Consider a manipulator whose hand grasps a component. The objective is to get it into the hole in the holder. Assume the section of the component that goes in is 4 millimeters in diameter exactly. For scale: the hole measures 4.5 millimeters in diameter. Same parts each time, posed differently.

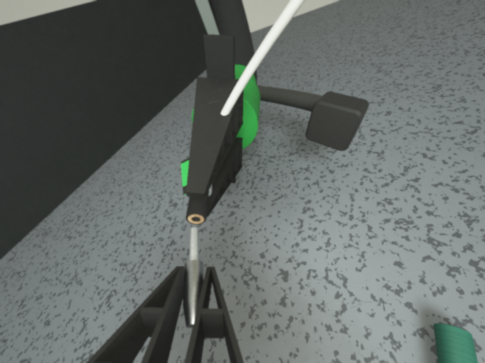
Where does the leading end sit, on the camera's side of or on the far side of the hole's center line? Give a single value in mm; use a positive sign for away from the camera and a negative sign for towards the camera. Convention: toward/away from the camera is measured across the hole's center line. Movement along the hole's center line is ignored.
+2.5
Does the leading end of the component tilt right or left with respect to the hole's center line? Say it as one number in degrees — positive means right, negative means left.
-6
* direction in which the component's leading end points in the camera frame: [-0.16, -0.68, 0.71]

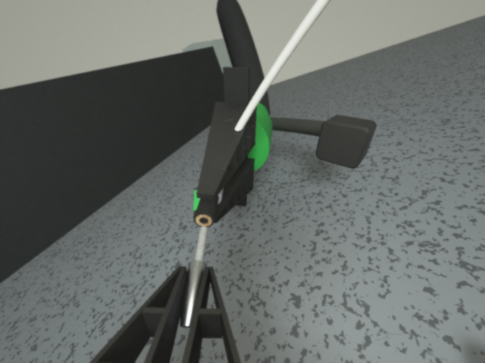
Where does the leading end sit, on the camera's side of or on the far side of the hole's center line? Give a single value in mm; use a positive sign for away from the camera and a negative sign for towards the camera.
+2.6
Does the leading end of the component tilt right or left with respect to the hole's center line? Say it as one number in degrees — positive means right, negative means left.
-4
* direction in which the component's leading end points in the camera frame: [0.01, -0.71, 0.71]

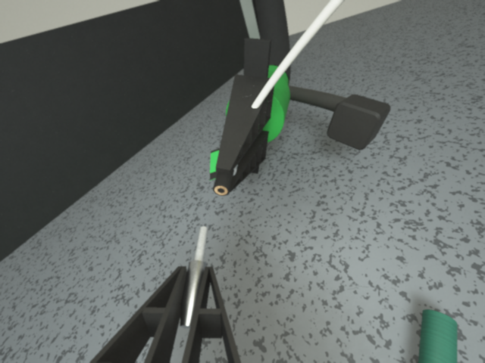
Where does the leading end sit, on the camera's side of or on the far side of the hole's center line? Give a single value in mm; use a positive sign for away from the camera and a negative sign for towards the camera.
-2.5
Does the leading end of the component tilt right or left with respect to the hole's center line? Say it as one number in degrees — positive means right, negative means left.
-6
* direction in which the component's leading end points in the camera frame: [0.01, -0.71, 0.71]

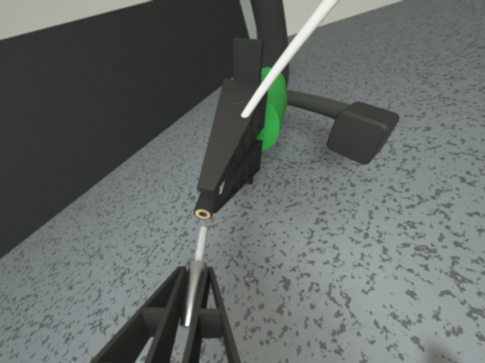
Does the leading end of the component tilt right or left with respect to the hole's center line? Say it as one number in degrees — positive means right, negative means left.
-6
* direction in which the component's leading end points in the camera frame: [0.01, -0.71, 0.71]
